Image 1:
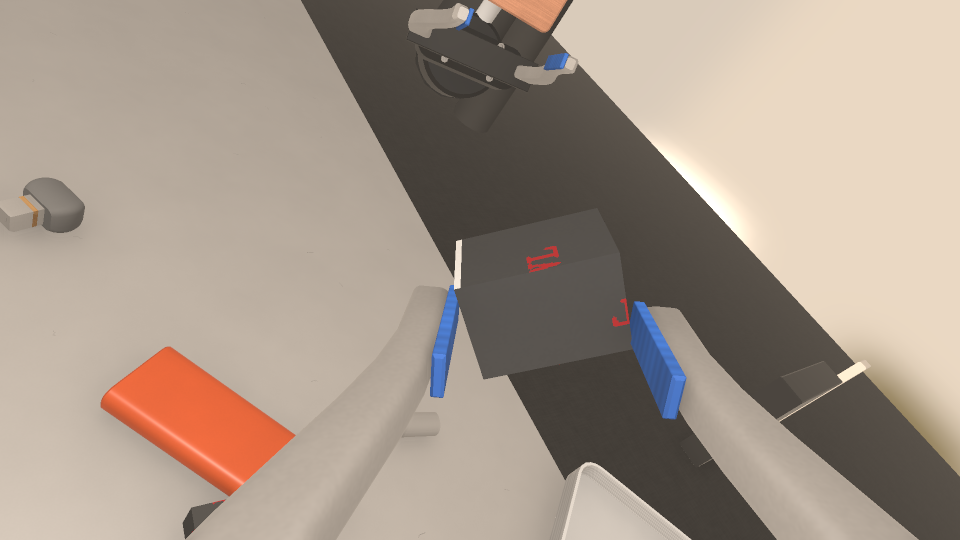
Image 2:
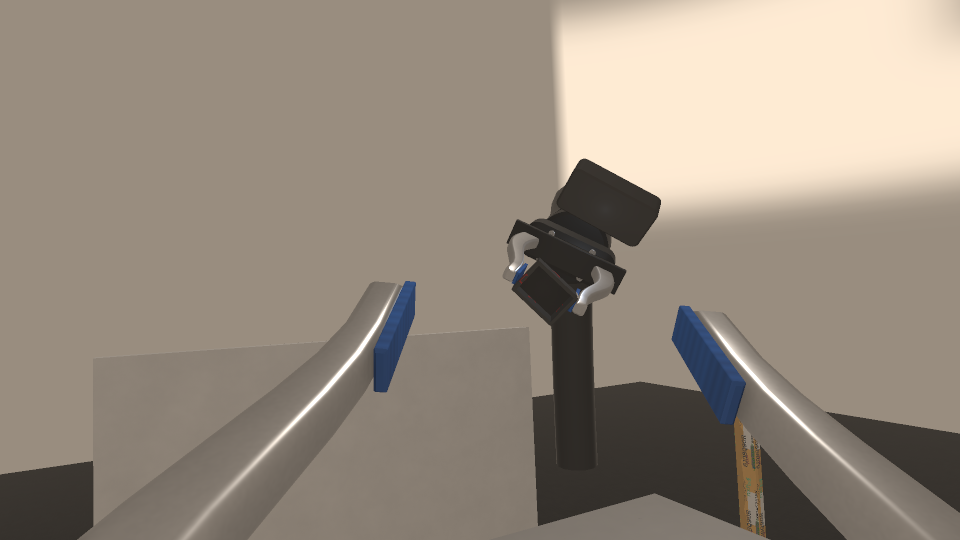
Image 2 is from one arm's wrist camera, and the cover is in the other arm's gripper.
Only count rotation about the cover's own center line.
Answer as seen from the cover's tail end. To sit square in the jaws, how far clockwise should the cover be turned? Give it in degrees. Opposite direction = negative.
18

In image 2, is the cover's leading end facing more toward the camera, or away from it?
toward

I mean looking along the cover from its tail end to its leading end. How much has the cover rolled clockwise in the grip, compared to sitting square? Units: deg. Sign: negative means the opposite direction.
-18
